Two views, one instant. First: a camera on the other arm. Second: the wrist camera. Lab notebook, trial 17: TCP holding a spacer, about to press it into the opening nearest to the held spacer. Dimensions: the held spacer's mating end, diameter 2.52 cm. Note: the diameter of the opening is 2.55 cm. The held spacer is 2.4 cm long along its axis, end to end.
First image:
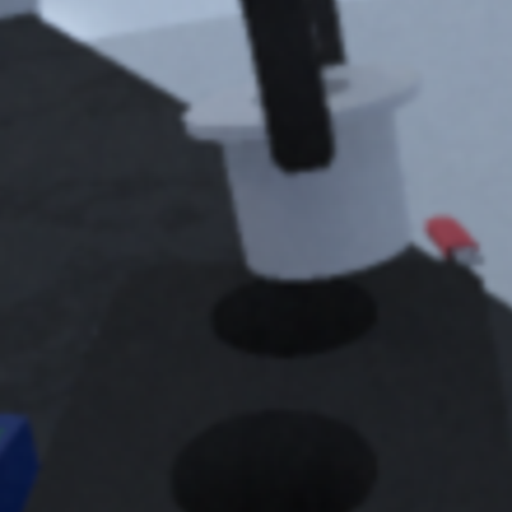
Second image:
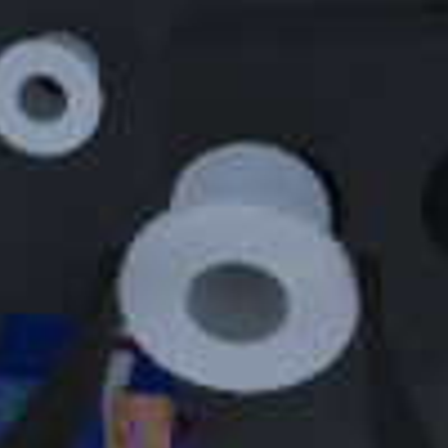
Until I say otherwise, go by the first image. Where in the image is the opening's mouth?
(293, 312)

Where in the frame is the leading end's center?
(329, 245)

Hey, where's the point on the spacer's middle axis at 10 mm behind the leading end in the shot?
(318, 182)

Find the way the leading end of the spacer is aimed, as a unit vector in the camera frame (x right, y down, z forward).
[0.15, 0.86, 0.49]

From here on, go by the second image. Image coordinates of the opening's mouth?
(272, 216)

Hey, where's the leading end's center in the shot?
(250, 211)

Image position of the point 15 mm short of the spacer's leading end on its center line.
(242, 267)

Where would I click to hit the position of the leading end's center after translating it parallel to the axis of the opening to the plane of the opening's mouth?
(249, 187)

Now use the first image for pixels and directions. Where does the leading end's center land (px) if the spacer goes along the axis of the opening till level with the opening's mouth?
(332, 300)

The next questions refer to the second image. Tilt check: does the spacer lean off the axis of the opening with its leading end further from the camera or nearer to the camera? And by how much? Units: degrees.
8 deg nearer

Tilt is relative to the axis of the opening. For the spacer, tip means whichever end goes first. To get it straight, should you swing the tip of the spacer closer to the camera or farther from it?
farther

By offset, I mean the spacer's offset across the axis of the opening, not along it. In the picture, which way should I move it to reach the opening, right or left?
right

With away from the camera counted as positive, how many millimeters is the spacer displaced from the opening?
-5.7 mm

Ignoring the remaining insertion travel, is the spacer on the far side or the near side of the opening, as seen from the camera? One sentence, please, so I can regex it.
It is on the near side.

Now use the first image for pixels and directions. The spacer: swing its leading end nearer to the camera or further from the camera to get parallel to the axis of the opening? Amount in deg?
6 deg further

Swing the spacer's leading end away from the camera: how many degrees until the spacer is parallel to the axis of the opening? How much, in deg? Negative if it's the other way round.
6
